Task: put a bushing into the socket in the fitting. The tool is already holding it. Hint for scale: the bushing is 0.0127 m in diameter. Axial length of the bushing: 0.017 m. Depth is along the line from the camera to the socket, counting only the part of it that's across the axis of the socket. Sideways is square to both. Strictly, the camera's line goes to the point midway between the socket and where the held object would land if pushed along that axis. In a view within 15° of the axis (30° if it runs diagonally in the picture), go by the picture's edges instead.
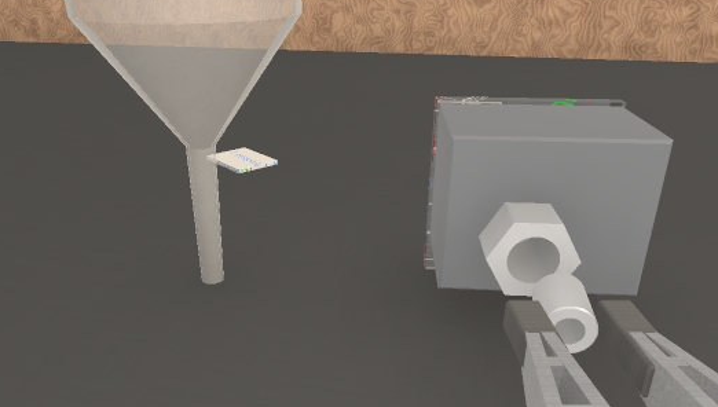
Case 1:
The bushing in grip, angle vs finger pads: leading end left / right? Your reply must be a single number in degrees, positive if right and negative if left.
10
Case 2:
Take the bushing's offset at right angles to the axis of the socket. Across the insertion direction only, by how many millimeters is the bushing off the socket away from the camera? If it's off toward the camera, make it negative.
+9.4 mm
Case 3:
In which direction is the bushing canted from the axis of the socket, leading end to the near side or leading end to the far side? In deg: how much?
3 degrees to the far side
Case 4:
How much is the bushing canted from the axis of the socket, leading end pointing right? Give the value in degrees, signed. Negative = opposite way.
5
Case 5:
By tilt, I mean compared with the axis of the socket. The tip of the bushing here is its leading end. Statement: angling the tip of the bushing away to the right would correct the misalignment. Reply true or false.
false
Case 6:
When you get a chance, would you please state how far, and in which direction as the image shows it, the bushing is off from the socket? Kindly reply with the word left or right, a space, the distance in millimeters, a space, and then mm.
right 1.8 mm
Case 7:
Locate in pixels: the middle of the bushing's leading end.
(558,295)
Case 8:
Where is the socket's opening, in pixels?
(533,260)
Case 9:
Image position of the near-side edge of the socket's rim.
(523,239)
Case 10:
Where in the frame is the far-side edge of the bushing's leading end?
(567,315)
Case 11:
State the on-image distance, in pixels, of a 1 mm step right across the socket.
4.1
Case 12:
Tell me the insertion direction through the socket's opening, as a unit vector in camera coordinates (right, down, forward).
[0.08, -0.42, 0.90]
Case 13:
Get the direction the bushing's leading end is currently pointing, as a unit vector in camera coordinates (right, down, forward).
[0.18, -0.41, 0.89]
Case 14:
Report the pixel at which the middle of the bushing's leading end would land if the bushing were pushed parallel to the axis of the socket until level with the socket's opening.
(554,286)
